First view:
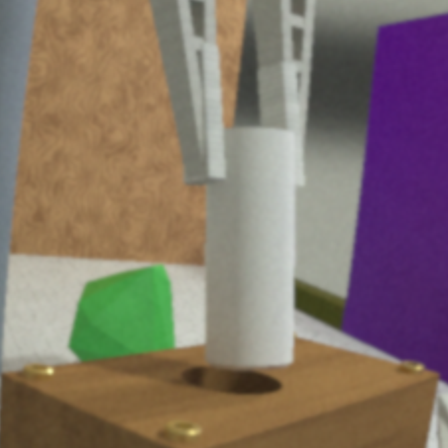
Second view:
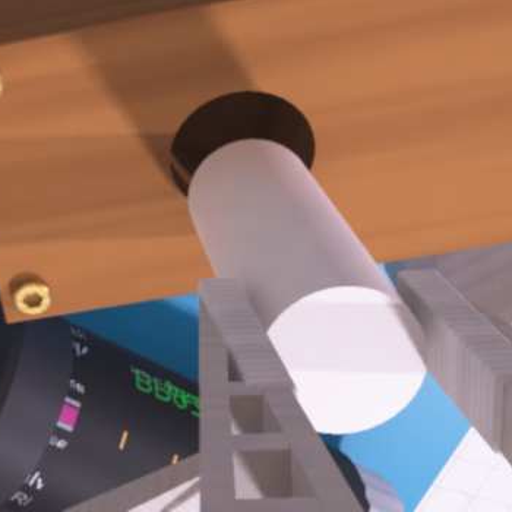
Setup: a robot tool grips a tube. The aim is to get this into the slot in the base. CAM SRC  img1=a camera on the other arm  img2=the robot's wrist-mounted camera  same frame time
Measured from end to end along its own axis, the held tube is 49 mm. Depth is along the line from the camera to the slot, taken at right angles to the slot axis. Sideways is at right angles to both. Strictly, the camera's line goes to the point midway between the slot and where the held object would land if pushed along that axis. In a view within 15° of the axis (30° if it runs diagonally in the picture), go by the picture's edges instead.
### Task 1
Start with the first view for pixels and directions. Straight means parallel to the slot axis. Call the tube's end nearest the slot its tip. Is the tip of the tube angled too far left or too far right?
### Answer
Too far right
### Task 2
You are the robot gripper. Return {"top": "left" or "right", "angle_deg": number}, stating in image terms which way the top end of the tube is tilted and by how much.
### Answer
{"top": "left", "angle_deg": 6}
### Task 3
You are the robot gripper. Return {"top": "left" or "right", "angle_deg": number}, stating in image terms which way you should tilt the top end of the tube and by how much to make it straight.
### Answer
{"top": "right", "angle_deg": 6}
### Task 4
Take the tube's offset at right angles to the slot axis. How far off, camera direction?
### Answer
3.0 mm too close to the camera.
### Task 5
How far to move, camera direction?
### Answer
3.0 mm away from the camera.
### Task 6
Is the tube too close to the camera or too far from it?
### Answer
Too close
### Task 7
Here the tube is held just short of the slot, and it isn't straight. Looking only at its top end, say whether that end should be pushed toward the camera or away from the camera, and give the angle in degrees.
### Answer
Toward the camera, 6°
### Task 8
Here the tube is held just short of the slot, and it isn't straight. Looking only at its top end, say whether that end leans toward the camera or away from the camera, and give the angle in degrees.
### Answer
Away from the camera, 6°
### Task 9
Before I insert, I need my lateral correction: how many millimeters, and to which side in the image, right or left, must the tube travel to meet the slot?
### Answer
3.2 mm, left
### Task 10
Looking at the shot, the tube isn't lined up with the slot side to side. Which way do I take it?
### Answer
Left
